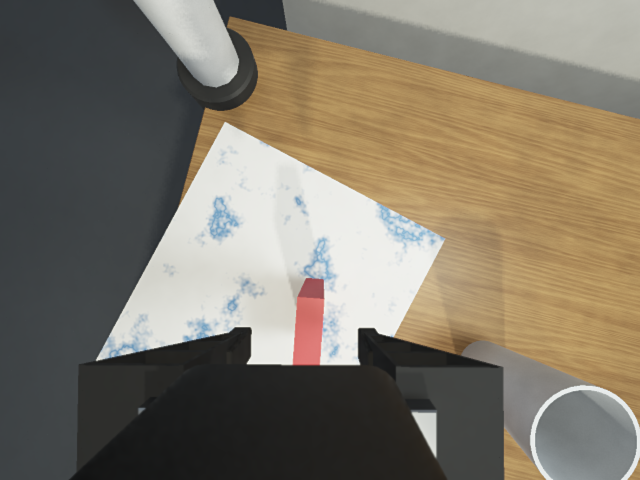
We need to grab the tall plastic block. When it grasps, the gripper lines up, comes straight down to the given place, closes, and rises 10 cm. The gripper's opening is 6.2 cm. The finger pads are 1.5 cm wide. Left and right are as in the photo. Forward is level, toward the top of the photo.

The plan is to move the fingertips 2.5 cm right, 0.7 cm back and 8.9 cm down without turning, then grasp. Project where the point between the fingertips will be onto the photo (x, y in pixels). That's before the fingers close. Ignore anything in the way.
(337, 312)

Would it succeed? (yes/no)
no
